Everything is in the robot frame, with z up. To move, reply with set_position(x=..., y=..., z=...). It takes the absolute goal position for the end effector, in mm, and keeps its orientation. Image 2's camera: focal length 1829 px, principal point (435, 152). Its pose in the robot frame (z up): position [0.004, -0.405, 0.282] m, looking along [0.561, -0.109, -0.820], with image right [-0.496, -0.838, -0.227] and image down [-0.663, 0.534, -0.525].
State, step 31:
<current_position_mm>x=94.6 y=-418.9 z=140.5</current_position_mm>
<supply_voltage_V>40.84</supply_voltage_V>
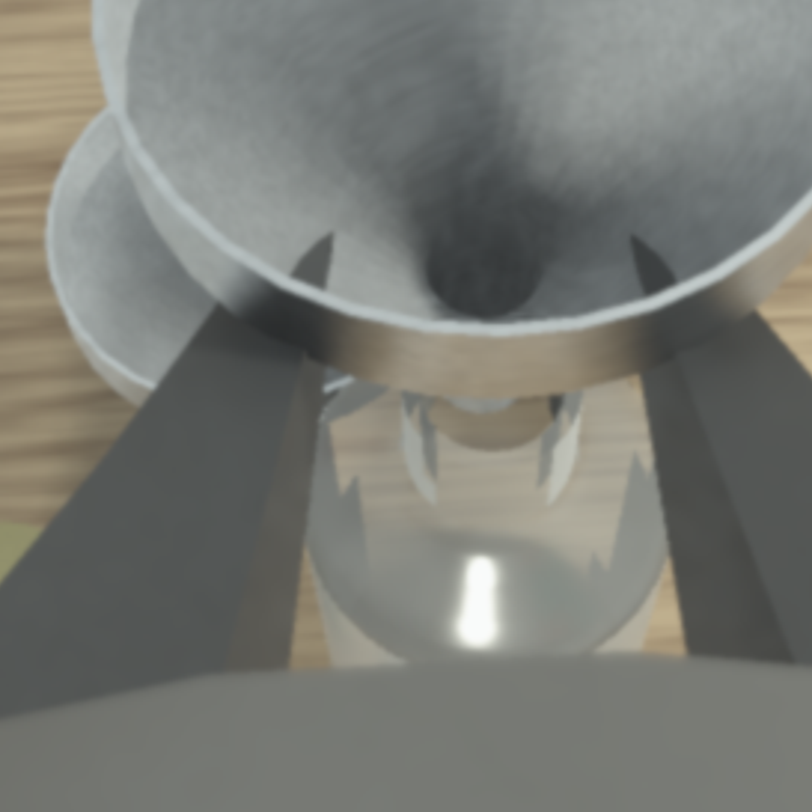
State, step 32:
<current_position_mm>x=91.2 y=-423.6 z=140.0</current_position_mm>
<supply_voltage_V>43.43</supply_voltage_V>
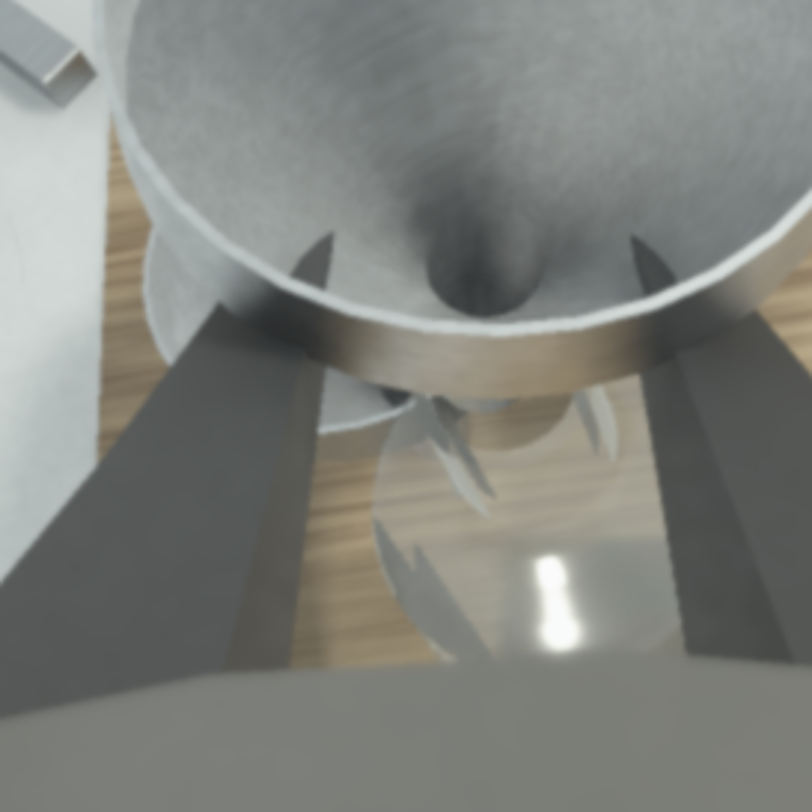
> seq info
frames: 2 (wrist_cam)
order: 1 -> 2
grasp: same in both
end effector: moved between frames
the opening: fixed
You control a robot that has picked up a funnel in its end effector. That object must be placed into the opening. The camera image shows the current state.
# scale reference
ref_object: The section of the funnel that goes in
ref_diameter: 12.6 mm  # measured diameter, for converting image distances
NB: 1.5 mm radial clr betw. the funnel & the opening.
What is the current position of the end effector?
x=91.2 y=-423.6 z=140.0
